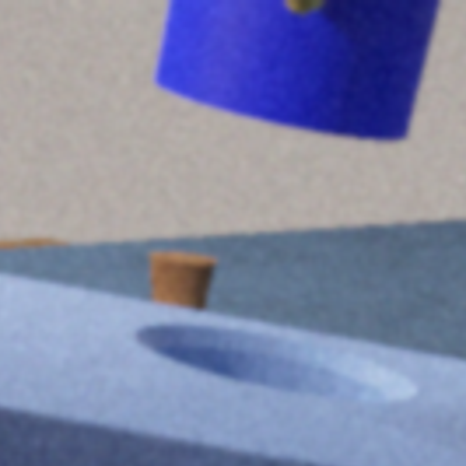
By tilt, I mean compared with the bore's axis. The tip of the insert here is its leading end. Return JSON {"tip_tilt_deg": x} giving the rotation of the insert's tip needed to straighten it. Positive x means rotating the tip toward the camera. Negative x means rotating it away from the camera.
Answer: {"tip_tilt_deg": 3}
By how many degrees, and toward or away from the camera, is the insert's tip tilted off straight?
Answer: 3 degrees, away from the camera.
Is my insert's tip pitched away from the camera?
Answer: Yes.
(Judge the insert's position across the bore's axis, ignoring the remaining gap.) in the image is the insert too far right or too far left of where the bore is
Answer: too far left
